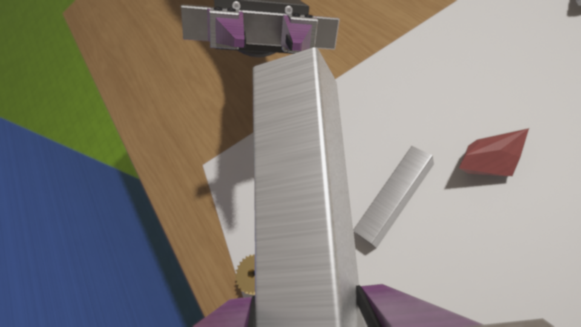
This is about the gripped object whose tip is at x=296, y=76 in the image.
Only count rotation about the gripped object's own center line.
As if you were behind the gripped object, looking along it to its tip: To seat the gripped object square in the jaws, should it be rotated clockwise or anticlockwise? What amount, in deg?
23° clockwise
